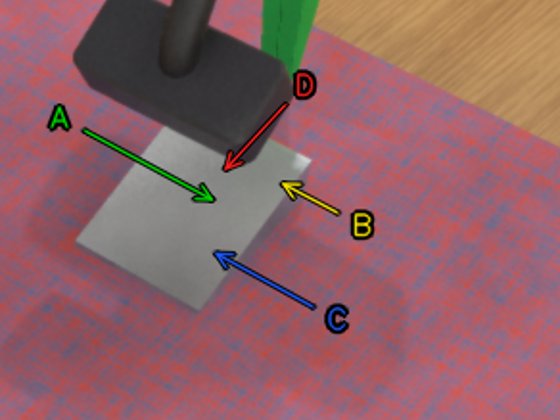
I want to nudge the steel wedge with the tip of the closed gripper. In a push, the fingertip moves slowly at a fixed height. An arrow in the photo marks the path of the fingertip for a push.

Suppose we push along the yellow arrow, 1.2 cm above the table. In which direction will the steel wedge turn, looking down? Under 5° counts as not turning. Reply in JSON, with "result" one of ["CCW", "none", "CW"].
{"result": "CCW"}
